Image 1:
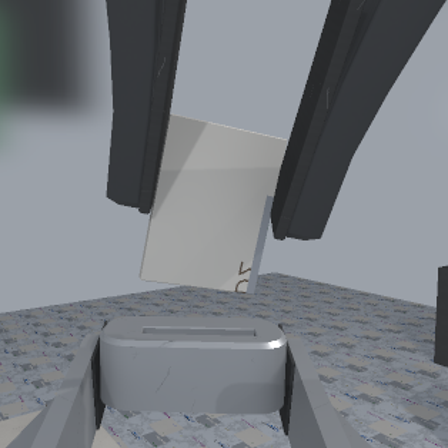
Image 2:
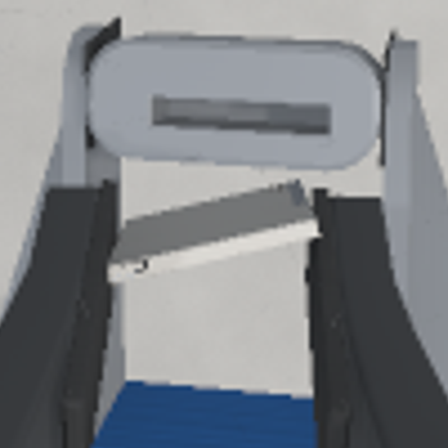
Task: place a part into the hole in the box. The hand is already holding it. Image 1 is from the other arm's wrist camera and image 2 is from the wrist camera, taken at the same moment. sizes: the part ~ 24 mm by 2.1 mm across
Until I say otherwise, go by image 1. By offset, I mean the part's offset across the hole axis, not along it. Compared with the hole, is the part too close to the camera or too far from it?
Too close
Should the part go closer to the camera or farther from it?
Farther
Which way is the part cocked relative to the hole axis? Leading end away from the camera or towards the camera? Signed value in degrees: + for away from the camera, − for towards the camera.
-1.1
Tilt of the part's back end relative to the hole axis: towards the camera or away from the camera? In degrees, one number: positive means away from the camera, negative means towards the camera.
1.1
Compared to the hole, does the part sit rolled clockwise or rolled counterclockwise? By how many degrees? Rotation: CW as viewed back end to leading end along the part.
Counterclockwise, 15.3°
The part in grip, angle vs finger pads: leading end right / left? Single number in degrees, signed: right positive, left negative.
0.0
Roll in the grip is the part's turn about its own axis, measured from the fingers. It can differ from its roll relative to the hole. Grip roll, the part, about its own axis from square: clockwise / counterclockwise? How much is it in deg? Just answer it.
Counterclockwise, 15.3°
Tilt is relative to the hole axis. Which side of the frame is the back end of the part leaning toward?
Right
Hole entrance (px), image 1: (198, 330)
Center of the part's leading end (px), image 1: (197, 286)
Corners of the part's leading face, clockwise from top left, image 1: (138, 277), (249, 291), (253, 294), (140, 280)
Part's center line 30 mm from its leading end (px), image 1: (227, 137)
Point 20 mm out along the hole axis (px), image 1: (199, 245)
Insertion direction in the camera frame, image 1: [0.00, 0.99, 0.14]
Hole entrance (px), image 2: (238, 115)
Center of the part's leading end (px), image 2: (214, 207)
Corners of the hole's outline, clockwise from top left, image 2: (150, 96), (329, 106), (328, 135), (149, 125)
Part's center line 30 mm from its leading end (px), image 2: (212, 248)
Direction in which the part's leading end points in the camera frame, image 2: [0.00, -0.04, 1.00]
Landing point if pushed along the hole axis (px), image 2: (232, 191)
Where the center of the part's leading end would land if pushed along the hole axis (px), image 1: (196, 350)
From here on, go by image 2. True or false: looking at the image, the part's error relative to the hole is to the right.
False
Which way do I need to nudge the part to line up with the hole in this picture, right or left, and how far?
Right, 0.9 mm
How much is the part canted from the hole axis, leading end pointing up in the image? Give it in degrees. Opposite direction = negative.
-0.5
